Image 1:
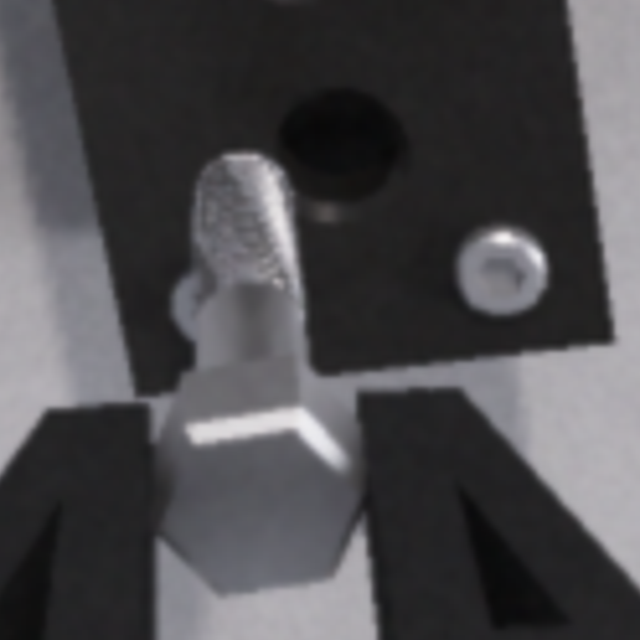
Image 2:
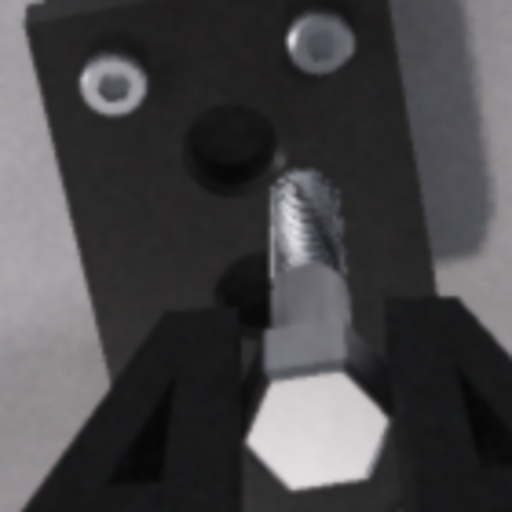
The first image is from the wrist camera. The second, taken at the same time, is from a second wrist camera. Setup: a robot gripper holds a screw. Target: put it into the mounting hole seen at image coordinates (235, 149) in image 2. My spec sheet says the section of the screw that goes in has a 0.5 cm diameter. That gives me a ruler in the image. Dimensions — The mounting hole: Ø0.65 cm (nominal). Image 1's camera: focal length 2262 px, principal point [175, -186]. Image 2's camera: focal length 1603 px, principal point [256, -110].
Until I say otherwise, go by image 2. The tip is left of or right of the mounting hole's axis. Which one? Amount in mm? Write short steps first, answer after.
Tip at [304, 197], mounting hole at [235, 149]
Gap along the axis ≈ 6.6 mm
Pushed straight in, it lands at [295, 156]
Its miss has a component of 57.4 px right
Scale that way ≈ 13.38 px/mm
Offset = 57.4 / 13.38 = 4.3 mm
Final answer: 4.3 mm right
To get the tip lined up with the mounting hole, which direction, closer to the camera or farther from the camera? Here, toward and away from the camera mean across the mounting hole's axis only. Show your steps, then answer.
Image 2: tip at [304, 197], mounting hole at [235, 149]
Image 1: tip at [242, 195], mounting hole at [335, 155]
Let g be the gap along the axis, d the offset away from image 2's camera, and s the offset to the right in image 2
s ≈ 4.3 mm
In image 2 it looks 4.1 mm out along the axis: 0.44 g + 0.9 d - 0.04 s = 4.1
In image 1 it looks 2.2 mm out along the axis: 0.43 g - 0.88 d + 0.18 s = 2.2
Solving: g = 6.5 mm, d = 1.6 mm
Final answer: closer
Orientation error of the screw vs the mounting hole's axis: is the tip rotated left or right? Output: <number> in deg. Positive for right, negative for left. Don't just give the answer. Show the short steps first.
Tip at [304, 197]
20 mm back along its center line: [313, 357]
If it were straight, that would be at [342, 355]
The difference has a component of 28.4 px left
At about 16.93 px/mm, that's 28.4 / 16.93 = 1.7 mm
Its back end leans asin(1.7 / 20) = 5° that way, so its tip points right
Final answer: 5
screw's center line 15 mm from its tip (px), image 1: [251, 350]
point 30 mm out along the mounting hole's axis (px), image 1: [319, 481]
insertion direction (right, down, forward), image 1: [0.09, -0.29, 0.95]
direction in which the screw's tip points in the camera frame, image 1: [0.00, -0.29, 0.96]
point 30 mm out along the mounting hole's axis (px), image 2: [271, 381]
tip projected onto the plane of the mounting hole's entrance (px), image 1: [250, 139]
